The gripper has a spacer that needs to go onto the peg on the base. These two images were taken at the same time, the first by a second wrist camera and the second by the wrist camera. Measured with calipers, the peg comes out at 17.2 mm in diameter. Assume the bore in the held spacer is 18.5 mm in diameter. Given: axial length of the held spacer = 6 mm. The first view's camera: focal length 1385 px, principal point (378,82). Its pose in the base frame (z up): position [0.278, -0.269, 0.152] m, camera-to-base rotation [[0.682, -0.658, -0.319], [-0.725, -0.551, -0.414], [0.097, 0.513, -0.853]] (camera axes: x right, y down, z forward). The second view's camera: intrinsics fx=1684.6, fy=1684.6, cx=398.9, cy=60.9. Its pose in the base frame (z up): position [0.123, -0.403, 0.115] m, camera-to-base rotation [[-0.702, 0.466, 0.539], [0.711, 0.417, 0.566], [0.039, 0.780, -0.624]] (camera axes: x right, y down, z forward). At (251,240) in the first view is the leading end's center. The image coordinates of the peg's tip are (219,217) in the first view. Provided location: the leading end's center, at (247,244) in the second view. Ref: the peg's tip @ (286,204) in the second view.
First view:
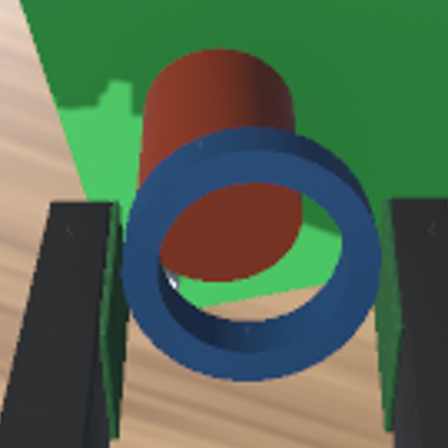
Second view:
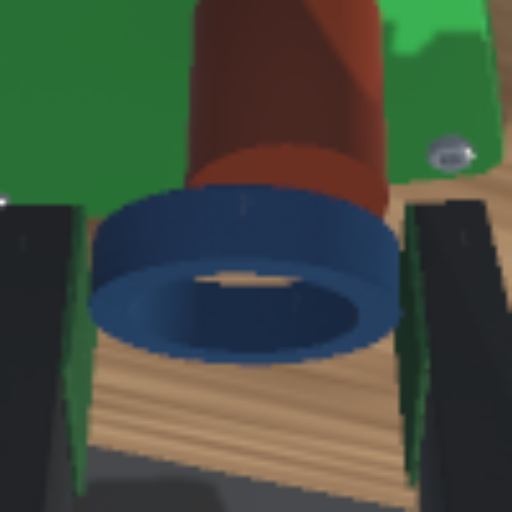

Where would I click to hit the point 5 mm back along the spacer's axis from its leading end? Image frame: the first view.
(252,264)

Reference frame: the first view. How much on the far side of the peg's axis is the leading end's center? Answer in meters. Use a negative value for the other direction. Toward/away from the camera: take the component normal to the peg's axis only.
0.0000

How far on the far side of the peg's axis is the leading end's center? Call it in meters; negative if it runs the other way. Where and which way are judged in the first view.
0.0000

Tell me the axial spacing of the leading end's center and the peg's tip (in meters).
0.0041

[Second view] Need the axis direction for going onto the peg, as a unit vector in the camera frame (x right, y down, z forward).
[-0.04, -0.78, 0.62]

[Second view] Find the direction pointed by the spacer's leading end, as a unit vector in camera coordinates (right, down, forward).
[-0.01, -0.88, 0.47]

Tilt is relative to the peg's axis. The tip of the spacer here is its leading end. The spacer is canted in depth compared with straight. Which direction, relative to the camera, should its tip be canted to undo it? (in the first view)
Toward the camera

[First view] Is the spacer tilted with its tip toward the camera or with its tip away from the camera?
It's tilted 10.4° with its tip away from the camera.

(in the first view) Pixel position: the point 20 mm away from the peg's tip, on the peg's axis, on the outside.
(219,348)

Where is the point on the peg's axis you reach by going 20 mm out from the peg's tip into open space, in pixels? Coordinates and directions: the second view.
(286,421)

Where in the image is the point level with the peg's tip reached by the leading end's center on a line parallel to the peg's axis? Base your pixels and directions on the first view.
(250,216)

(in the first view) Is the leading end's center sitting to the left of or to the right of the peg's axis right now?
right

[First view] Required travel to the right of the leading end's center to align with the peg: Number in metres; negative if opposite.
-0.0032

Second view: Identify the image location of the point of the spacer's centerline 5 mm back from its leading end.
(245,302)

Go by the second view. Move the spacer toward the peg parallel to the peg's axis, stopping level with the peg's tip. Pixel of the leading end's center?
(248,203)
